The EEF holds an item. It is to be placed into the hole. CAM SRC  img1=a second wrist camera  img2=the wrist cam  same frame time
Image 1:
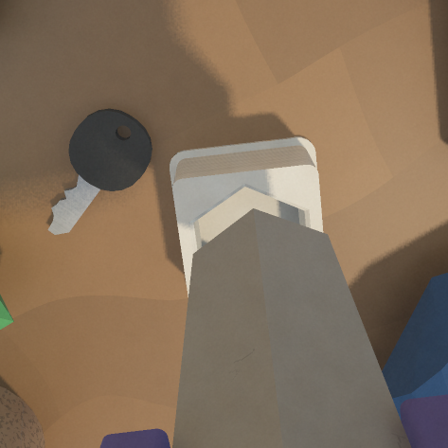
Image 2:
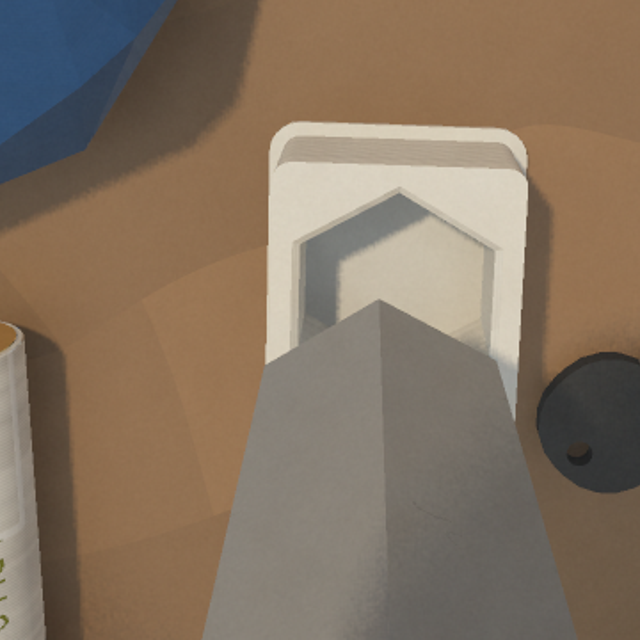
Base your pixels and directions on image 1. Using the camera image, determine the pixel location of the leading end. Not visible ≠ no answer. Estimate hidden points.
(265, 278)
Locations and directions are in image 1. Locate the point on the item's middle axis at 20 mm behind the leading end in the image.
(272, 335)
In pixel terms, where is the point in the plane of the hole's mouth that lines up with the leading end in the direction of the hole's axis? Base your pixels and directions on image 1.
(257, 227)
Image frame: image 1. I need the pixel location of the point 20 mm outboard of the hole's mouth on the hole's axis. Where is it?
(257, 286)
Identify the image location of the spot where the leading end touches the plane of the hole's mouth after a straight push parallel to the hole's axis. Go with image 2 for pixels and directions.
(381, 339)
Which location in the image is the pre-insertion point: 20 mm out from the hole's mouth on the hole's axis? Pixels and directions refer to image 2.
(397, 360)
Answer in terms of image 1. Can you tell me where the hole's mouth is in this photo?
(252, 247)
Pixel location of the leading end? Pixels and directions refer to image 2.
(381, 426)
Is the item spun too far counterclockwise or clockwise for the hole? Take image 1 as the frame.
Counterclockwise
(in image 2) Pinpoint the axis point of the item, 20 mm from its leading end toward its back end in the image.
(384, 513)
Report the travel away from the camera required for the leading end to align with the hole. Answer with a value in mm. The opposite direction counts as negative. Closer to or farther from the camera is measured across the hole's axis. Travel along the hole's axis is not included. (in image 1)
+5.1
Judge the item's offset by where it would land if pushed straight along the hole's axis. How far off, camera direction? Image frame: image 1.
5.1 mm too close to the camera.
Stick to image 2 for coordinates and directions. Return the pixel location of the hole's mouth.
(395, 303)
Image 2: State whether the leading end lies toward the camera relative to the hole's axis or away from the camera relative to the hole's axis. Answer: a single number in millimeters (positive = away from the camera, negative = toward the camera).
+5.1
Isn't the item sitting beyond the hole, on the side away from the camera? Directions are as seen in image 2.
Yes
